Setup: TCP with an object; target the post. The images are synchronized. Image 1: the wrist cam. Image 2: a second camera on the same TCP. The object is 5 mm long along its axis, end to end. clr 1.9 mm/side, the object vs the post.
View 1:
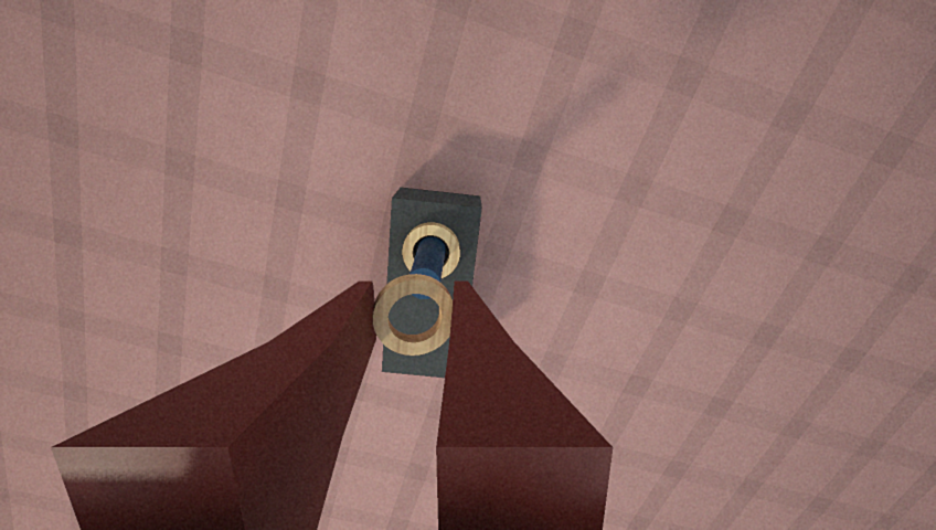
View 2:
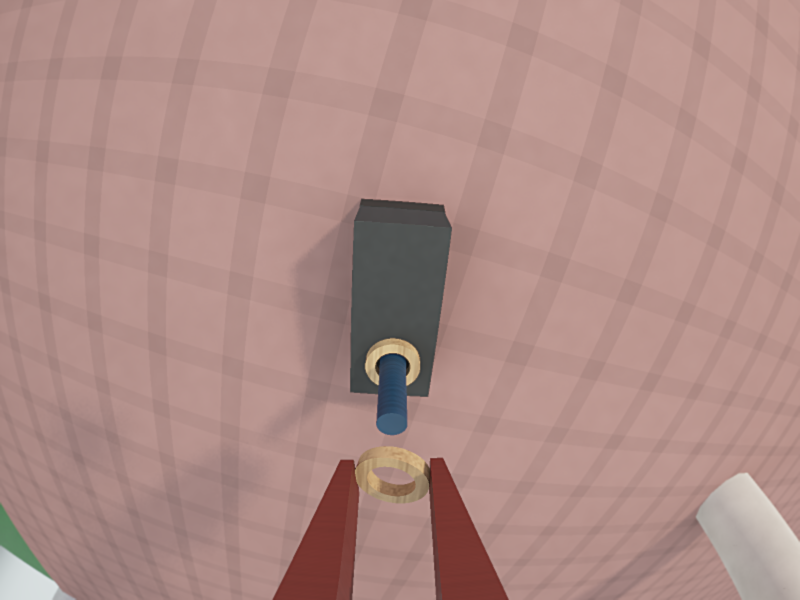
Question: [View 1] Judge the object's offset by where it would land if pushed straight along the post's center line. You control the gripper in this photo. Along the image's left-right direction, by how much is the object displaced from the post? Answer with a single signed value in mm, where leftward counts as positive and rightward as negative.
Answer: +1 mm

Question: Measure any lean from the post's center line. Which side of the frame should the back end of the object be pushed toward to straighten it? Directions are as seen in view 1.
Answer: Left

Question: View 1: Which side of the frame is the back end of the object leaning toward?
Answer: Right
